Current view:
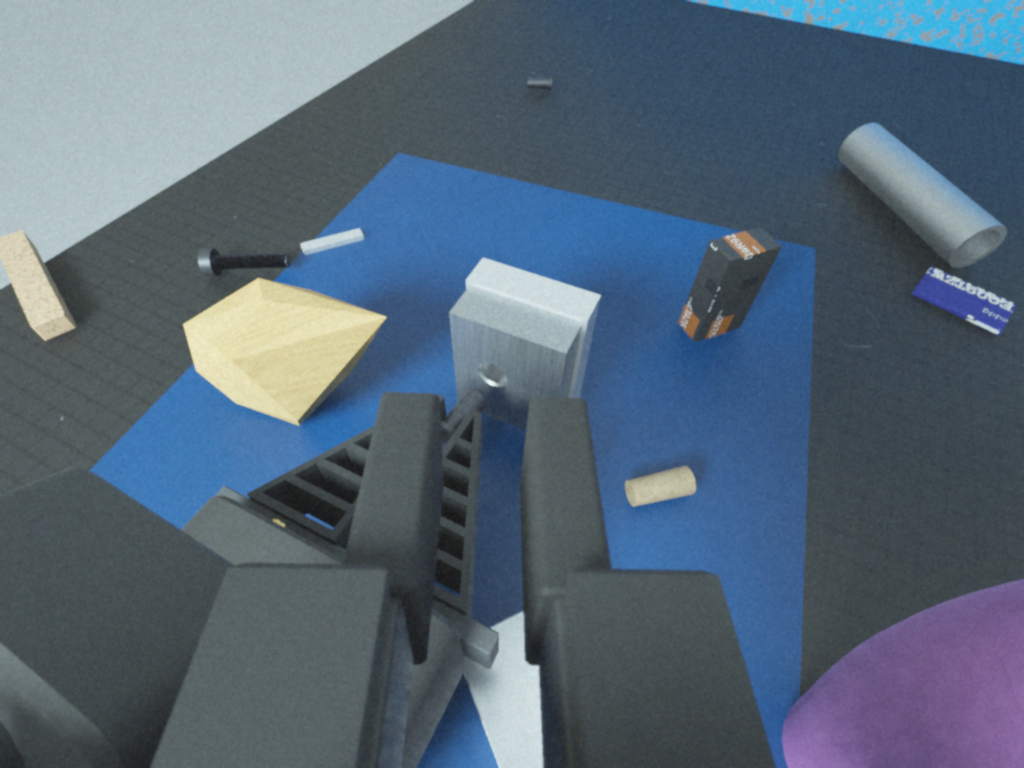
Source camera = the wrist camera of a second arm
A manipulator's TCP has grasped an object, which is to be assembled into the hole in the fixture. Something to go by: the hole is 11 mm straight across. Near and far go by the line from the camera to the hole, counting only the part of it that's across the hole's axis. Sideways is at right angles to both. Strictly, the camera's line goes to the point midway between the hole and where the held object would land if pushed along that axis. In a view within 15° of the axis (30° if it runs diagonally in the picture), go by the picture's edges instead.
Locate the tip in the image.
(477, 398)
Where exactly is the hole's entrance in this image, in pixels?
(492, 375)
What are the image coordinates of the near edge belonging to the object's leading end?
(479, 393)
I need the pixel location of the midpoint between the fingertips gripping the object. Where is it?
(458, 417)
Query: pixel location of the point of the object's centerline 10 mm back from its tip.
(461, 416)
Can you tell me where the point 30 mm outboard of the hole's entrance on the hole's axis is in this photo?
(455, 434)
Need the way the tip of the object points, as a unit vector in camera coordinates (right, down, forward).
[0.54, -0.66, 0.53]
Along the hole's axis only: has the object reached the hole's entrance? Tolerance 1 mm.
No
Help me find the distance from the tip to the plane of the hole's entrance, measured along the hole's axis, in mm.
12.4 mm
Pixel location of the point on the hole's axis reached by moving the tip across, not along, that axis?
(477, 398)
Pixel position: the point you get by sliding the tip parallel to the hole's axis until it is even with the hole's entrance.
(491, 375)
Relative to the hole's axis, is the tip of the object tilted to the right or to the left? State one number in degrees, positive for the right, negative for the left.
8
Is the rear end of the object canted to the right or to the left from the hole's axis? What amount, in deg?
Left, 8°
